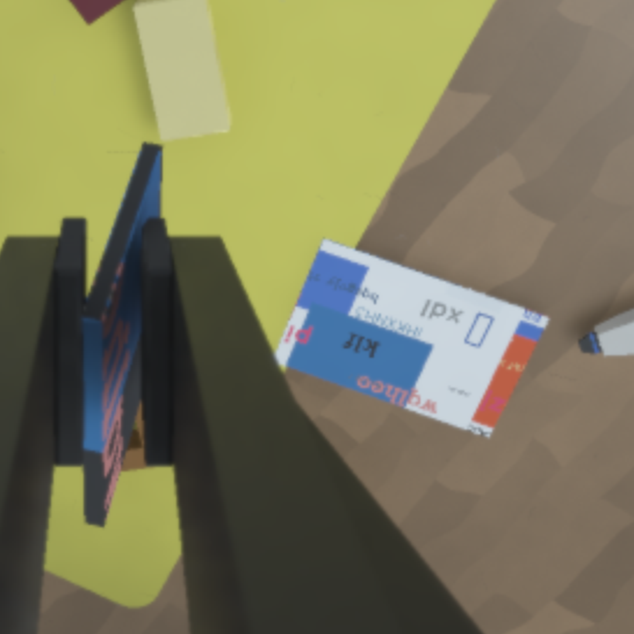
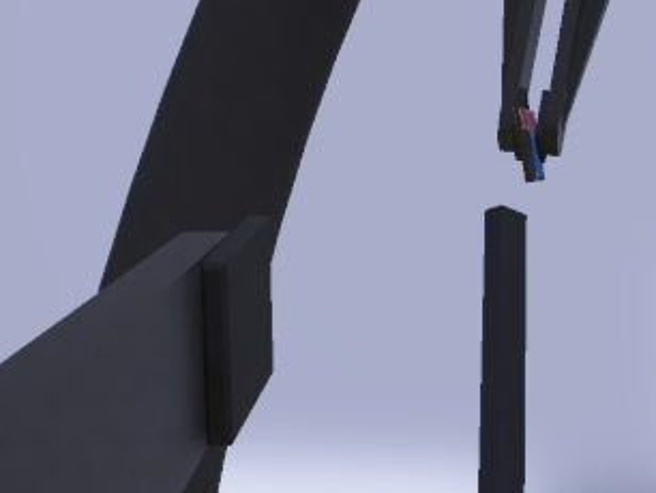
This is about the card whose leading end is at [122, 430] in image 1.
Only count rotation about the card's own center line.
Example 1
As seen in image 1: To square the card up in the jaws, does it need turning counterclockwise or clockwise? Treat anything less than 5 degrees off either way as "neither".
Counterclockwise
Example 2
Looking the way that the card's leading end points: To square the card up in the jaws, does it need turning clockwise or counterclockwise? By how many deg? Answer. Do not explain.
Counterclockwise, 14 degrees
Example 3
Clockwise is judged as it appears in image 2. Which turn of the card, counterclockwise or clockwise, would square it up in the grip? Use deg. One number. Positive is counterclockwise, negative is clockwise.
-14
